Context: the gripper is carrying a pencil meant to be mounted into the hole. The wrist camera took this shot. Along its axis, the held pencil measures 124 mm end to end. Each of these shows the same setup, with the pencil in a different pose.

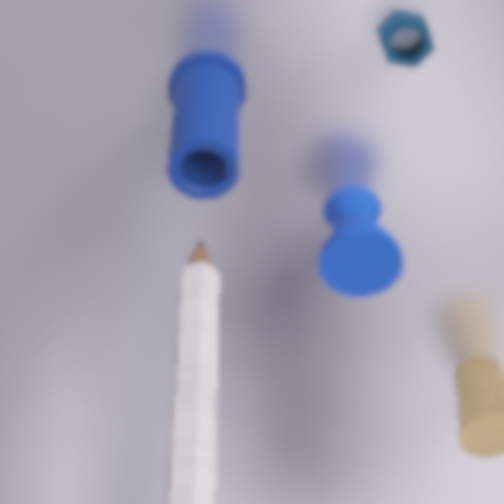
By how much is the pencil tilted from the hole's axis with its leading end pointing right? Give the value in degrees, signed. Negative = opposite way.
0
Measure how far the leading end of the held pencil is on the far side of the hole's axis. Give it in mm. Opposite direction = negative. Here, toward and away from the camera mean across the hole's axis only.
0
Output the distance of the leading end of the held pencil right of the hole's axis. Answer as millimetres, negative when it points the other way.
0
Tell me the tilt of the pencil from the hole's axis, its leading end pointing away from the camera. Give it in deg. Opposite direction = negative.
0
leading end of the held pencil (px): (200, 242)
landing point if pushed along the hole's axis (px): (203, 171)
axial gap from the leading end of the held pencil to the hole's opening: 26 mm

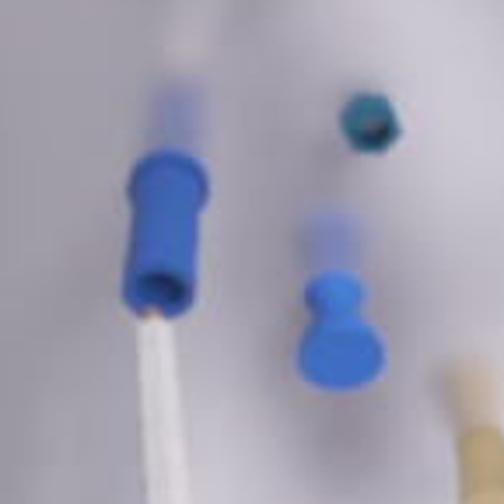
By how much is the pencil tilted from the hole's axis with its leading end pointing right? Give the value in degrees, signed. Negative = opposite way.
-5
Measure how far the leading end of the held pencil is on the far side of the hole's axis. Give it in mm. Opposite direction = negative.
0
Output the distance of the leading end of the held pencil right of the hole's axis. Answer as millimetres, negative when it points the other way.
-1
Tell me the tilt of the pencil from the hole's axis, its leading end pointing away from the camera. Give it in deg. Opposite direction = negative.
11
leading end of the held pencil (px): (150, 304)
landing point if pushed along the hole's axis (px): (151, 291)
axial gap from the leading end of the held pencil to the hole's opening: 4 mm

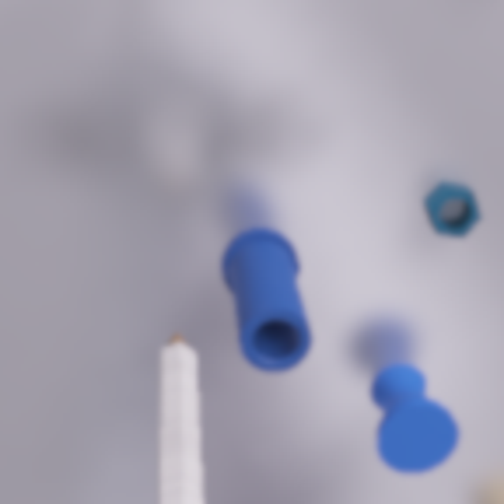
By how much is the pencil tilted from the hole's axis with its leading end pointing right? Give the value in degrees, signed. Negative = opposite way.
0
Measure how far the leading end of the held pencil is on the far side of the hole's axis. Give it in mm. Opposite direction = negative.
-6
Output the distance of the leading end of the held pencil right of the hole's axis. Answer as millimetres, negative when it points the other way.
-21
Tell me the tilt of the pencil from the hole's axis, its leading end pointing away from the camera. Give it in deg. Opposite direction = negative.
0
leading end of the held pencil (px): (176, 333)
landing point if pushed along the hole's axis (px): (176, 329)
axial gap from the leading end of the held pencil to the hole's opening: 2 mm
